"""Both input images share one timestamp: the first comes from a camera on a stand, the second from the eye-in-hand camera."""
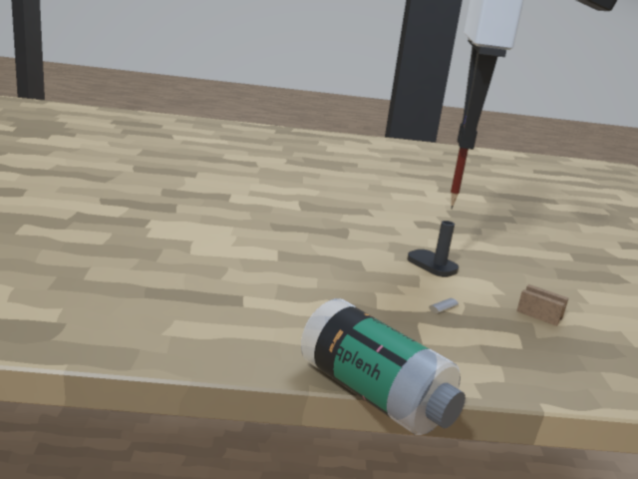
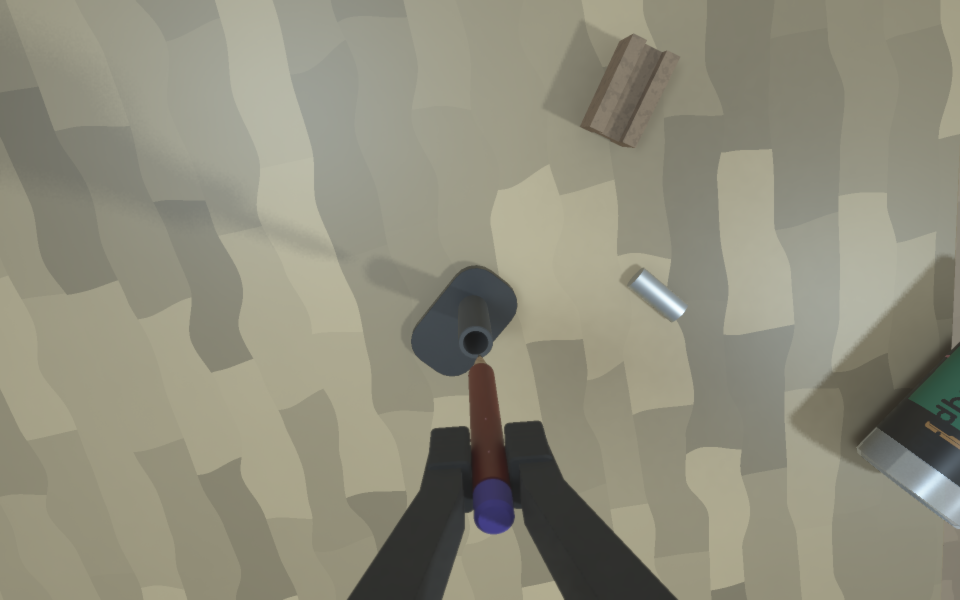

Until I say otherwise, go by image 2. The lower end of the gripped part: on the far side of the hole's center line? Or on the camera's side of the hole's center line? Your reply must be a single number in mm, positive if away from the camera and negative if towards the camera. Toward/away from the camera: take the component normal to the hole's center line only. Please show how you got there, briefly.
Image 2: leading end at [479, 355], hole at [475, 342]
Image 1: leading end at [451, 209], hole at [448, 222]
Let g be the gap along the axis, d the offset away from image 2's camera, and s the offset to the right in image 2
s ≈ 1.0 mm
In image 2 it looks 4.7 mm out along the axis: 0.35 g + 0.94 d - 0.01 s = 4.7
In image 1 it looks 13.4 mm out along the axis: 0.94 g - 0.05 d - 0.33 s = 13.4
Solving: g = 14.6 mm, d = -0.4 mm
Answer: -0.4

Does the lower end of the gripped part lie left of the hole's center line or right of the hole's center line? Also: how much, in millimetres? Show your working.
Leading end at [479, 355], hole at [475, 342]
Gap along the axis ≈ 14.5 mm
Pushed straight in, it lands at [478, 341]
Its miss has a component of 2.6 px right
Scale that way ≈ 2.55 px/mm
Offset = 2.6 / 2.55 = 1.0 mm
Answer: right, 1.0 mm

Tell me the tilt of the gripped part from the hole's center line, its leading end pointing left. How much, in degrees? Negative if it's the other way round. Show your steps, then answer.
Leading end at [479, 355]
50 mm back along its center line: [485, 420]
If it were straight, that would be at [485, 420]
The difference has a component of 0.0 px left
At about 3.5 px/mm, that's 0.0 / 3.5 = 0.0 mm
Its tail end leans asin(0.0 / 50) = 0° that way
Answer: 0
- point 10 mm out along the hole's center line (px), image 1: [450, 213]
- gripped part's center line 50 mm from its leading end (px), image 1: [461, 161]
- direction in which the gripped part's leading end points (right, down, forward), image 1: [-0.11, 0.91, 0.39]
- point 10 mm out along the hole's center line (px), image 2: [476, 352]
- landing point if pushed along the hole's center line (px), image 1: [448, 223]
